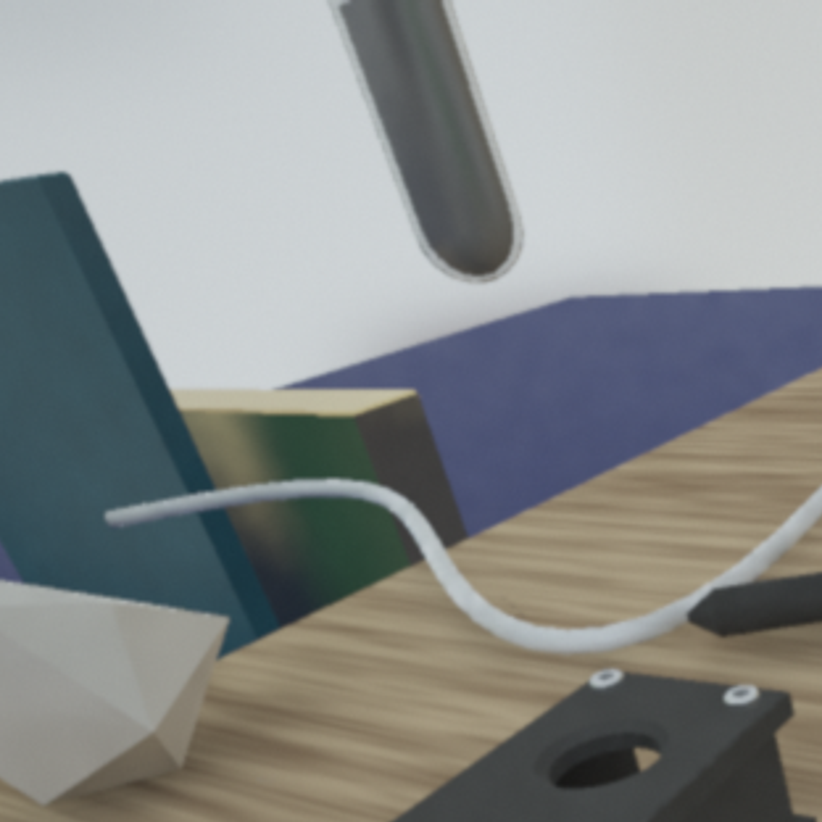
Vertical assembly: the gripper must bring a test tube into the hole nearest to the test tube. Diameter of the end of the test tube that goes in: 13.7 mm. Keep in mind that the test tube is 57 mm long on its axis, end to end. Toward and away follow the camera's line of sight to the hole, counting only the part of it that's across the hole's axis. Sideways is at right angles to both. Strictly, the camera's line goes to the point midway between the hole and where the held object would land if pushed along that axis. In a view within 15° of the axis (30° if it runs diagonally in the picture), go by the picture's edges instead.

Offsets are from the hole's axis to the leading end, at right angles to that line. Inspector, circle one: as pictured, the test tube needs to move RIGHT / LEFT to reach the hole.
Left

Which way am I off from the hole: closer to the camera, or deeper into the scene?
Deeper into the scene.

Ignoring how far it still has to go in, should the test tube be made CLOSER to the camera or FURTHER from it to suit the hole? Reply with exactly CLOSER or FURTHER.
CLOSER

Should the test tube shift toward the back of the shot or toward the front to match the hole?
Toward the front

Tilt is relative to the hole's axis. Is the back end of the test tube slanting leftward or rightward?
It slants leftward.

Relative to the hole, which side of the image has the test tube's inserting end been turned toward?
Right

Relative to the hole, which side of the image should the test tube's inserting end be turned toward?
Left
